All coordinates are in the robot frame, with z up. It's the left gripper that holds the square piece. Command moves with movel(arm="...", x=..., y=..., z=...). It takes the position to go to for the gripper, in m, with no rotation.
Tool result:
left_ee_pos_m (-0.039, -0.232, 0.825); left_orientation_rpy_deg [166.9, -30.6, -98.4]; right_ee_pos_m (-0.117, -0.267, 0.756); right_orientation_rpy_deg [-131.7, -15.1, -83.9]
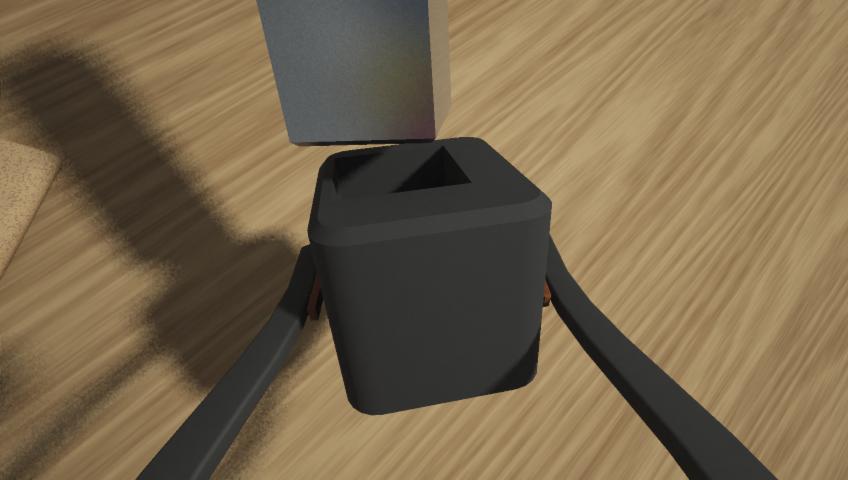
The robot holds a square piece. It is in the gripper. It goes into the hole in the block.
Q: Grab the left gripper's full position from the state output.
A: (-0.039, -0.232, 0.825)
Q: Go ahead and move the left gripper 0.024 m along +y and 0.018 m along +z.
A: movel(arm="left", x=-0.039, y=-0.208, z=0.843)
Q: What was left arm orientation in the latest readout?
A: [166.9, -30.6, -98.4]
